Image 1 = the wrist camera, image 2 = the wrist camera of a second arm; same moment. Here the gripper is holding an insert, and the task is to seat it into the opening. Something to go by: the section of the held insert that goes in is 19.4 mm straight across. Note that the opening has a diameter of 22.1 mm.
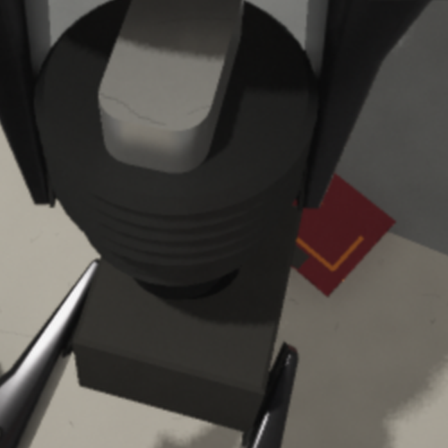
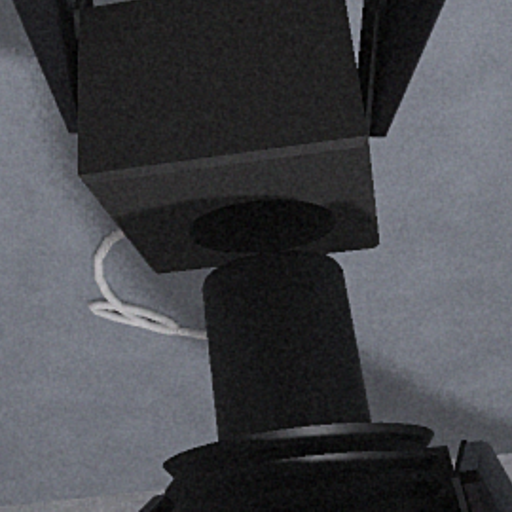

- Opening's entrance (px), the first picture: x=189, y=248
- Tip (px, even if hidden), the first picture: x=176, y=254
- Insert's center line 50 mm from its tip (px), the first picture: x=174, y=97
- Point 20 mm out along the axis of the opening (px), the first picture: x=195, y=199
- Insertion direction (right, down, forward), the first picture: [0.01, 0.53, 0.85]
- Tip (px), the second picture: x=271, y=275
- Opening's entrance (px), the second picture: x=261, y=228
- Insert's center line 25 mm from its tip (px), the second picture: x=300, y=470
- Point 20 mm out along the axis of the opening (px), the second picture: x=275, y=365
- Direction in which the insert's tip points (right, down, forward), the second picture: [-0.09, -0.85, 0.52]
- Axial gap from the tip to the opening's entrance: 9.4 mm
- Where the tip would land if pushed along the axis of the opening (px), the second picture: x=265, y=211
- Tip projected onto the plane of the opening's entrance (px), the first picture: x=174, y=276
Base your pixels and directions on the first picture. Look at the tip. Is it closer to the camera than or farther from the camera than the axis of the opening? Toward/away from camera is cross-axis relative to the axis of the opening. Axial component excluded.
Closer
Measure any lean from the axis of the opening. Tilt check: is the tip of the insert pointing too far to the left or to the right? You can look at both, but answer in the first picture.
right
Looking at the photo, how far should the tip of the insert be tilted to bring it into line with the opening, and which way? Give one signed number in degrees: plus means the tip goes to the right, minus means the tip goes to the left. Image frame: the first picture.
-3°
